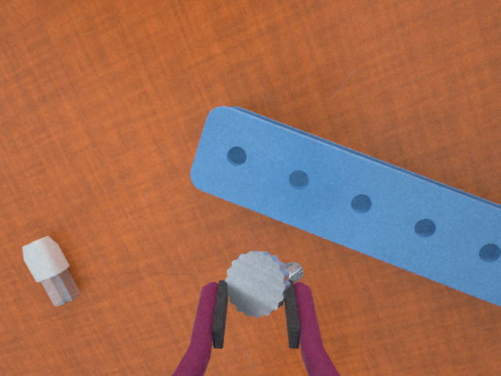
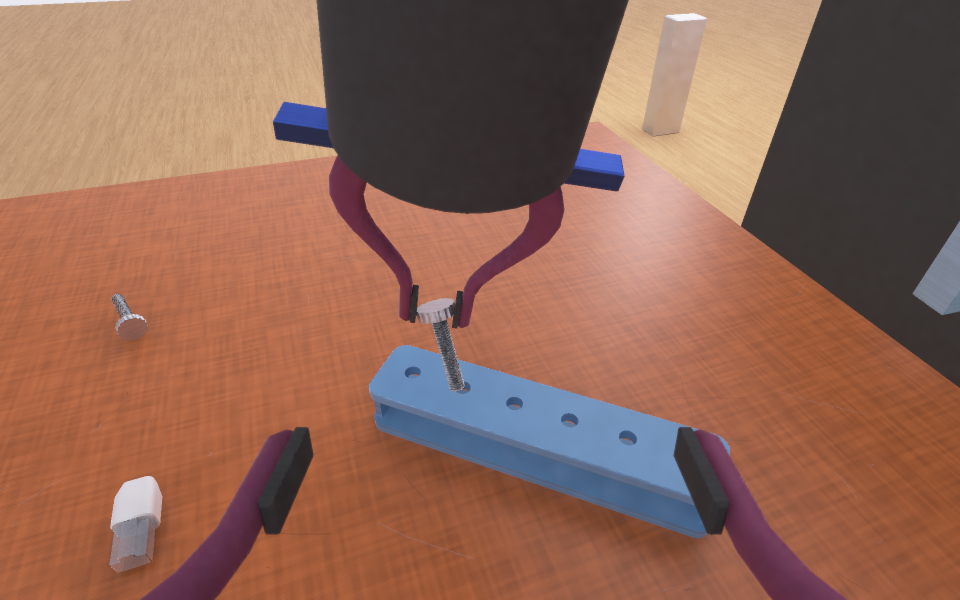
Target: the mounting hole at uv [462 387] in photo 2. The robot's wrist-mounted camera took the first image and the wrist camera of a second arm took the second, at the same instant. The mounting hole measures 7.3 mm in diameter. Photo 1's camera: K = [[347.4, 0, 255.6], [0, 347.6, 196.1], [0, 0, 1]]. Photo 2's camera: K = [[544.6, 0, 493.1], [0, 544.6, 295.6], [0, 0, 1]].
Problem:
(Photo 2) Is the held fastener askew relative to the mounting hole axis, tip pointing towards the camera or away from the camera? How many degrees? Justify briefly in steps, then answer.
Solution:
If it were straight, the held fastener would be seen about 41° from end-on
It's seen about 64° from end-on
Its tail end leans 64 - 41 = 23° away from the camera, so its tip points towards the camera
Final answer: towards, 23 degrees
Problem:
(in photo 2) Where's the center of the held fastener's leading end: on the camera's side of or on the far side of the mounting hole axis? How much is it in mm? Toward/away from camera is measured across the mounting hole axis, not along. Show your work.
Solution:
Tip at [457, 387], mounting hole at [462, 387]
Gap along the axis ≈ 26.6 mm
Pushed straight in, it lands at [458, 431]
Its miss has a component of 43.6 px towards the camera
Scale that way ≈ 1.86 px/mm
Offset = 43.6 / 1.86 = 23.4 mm
Final answer: camera's side, 23.4 mm
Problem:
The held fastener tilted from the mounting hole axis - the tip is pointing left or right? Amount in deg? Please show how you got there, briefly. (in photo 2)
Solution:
Tip at [457, 387]
30 mm back along its center line: [437, 315]
If it were straight, that would be at [455, 329]
The difference has a component of 18.5 px left
At about 2.85 px/mm, that's 18.5 / 2.85 = 6.5 mm
Its tail end leans asin(6.5 / 30) = 13° that way, so its tip points right
Final answer: right, 13 degrees
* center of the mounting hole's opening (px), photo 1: [298, 180]
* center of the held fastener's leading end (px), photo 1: [294, 271]
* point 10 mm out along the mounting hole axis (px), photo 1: [298, 185]
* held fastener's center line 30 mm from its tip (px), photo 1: [260, 282]
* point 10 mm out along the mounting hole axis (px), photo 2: [462, 371]
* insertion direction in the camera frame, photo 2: [-0.02, 0.78, 0.63]
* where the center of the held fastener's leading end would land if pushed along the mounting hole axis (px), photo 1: [296, 240]
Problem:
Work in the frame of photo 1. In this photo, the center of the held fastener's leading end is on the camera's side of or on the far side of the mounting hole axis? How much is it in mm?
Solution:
far side, 23.5 mm
